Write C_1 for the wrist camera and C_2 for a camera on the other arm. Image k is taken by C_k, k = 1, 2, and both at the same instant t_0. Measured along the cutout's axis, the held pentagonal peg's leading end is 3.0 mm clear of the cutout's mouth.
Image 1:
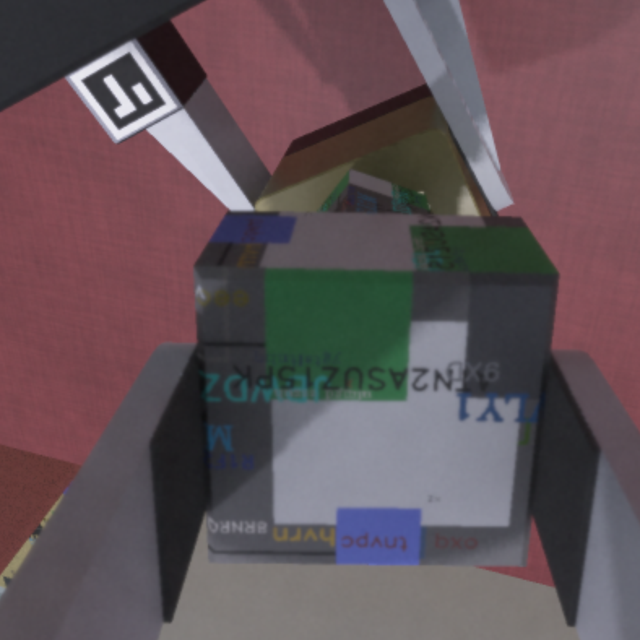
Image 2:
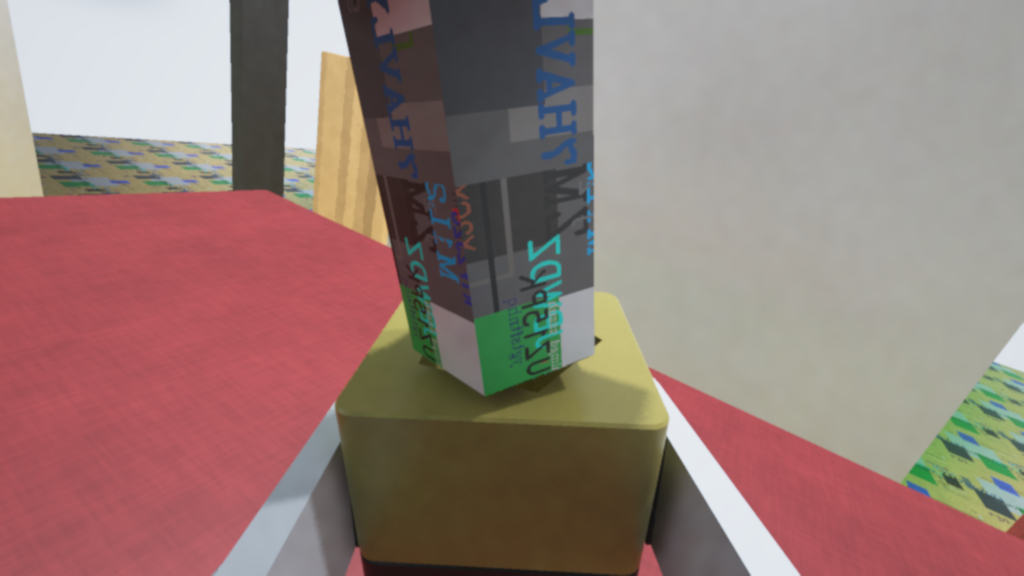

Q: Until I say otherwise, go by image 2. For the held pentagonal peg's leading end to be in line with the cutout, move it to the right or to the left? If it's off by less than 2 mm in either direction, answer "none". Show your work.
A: Tip at [506, 340], cutout at [507, 336]
Gap along the axis ≈ 3.0 mm
Pushed straight in, it lands at [506, 358]
Its miss has a component of 1.3 px to the left
Scale that way ≈ 6.42 px/mm
Offset = 1.3 / 6.42 = 0.2 mm
Answer: none
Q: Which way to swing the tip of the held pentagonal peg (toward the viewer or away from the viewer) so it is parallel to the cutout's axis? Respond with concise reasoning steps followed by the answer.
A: If it were straight, the held pentagonal peg would be seen about 60° from end-on
It's seen about 58° from end-on
Its rear end leans 60 - 58 = 2° toward the viewer, so its tip points away from the viewer
Answer: Toward
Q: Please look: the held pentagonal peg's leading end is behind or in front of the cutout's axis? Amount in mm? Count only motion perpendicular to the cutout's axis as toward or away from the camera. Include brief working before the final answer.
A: Image 2: tip at [506, 340], cutout at [507, 336]
Image 1: tip at [369, 229], cutout at [384, 250]
Let g be the gap along the axis, d the offset away from image 2's camera, and s the offset to the right in image 2
s ≈ -0.2 mm
In image 2 it looks -0.6 mm out along the axis: 0.87 g + 0.49 d = -0.6
In image 1 it looks -3.4 mm across the axis (right is positive): 0.53 d - 0.85 s = -3.4
Solving: g = 3.1 mm, d = -6.7 mm
Answer: In front, 6.7 mm
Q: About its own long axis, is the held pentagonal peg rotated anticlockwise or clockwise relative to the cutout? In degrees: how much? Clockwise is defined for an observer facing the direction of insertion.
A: Clockwise, 26°
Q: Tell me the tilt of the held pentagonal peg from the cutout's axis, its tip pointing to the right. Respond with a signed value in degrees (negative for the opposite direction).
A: 6
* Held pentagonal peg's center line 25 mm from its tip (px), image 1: [370, 280]
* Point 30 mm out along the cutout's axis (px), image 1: [375, 330]
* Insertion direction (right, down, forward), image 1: [0.06, -0.37, 0.93]
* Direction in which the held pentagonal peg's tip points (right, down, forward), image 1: [-0.02, -0.29, 0.96]
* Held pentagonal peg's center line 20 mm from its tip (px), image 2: [491, 206]
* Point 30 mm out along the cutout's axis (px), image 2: [511, 142]
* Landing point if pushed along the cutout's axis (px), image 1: [370, 223]
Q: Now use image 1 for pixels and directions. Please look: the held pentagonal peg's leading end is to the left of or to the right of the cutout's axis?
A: Left
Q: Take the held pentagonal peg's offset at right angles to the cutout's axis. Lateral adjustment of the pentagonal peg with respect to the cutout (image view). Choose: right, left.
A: Right
